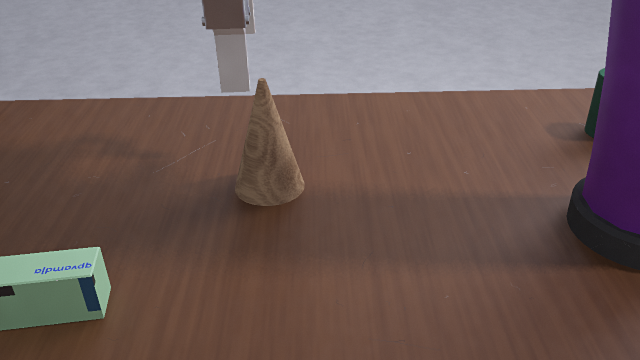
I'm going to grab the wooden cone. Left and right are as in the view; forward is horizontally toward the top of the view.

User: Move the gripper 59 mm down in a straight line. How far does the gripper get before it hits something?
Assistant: All the way
